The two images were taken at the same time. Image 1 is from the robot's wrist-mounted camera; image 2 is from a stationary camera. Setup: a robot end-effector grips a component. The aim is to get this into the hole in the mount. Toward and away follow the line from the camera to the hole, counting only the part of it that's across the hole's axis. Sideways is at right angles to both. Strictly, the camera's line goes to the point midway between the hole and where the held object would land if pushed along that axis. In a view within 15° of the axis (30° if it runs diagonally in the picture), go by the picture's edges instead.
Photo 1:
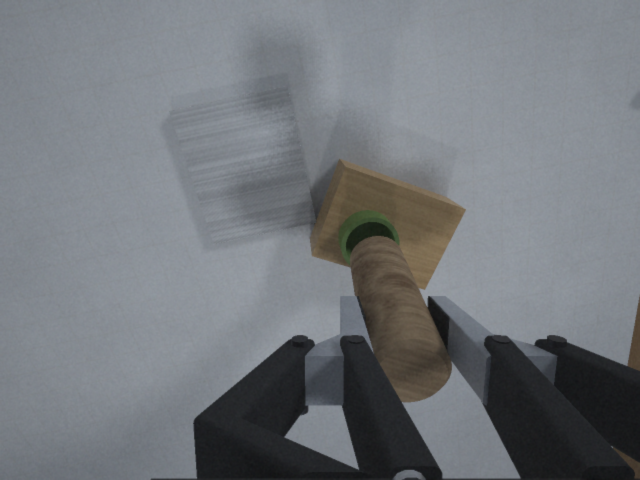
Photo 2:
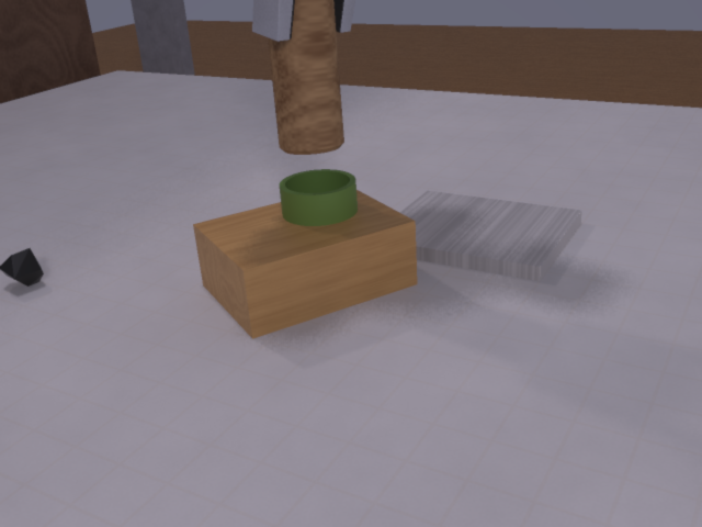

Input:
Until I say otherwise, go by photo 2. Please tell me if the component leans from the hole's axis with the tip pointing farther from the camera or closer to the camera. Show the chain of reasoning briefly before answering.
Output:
If it were straight, the component would be seen about 73° from end-on
It's seen about 79° from end-on
Its back end leans 79 - 73 = 6° farther from the camera, so its tip points closer to the camera
Answer: Closer

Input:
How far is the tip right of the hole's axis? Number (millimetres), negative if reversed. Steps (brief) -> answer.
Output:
Tip at (312, 148), hole at (317, 181)
Gap along the axis ≈ 14.3 mm
Pushed straight in, it lands at (315, 181)
Its miss has a component of 2.2 px left
Scale that way ≈ 2.34 px/mm
Offset = 2.2 / 2.34 = 0.9 mm
Answer: -0.9
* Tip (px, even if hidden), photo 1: (375, 258)
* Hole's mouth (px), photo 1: (370, 245)
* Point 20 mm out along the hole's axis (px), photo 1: (378, 260)
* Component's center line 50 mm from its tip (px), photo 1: (393, 318)
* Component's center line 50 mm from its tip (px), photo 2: (301, 24)
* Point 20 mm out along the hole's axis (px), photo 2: (313, 136)
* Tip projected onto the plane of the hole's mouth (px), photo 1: (370, 247)

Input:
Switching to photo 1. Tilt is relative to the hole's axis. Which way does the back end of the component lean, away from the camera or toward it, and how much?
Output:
Away from the camera, 2 degrees.

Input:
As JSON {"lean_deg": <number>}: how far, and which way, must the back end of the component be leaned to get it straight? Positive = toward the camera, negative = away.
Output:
{"lean_deg": 2}

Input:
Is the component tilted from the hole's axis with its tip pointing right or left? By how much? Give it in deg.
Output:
Right, 5 deg

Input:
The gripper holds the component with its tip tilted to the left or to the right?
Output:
The tip is tilted to the right.
